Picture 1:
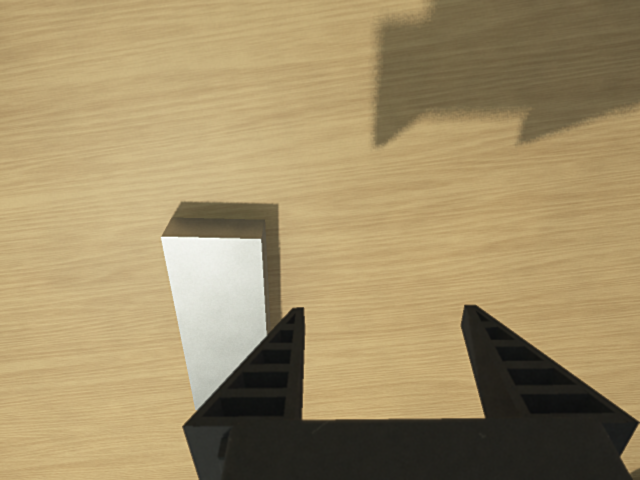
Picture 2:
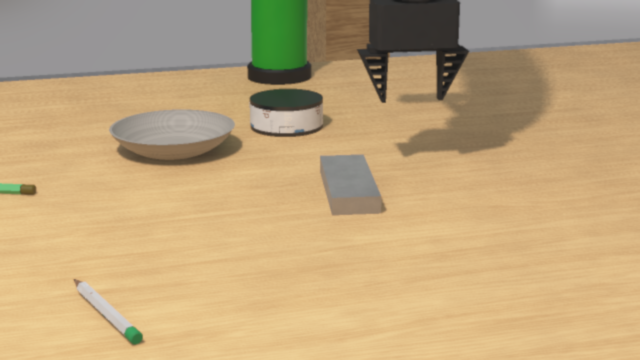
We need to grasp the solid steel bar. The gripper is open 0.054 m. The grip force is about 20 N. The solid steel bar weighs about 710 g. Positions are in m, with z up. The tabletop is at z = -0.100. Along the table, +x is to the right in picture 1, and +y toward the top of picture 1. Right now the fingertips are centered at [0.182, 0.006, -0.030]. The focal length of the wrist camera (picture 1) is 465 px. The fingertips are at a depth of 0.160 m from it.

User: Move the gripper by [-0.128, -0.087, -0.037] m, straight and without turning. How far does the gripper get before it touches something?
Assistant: All the way

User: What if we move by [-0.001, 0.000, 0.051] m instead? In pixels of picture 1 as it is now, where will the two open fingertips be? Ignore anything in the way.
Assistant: [293, 456] and [508, 454]

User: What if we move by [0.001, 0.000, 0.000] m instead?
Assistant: [306, 317] and [463, 315]
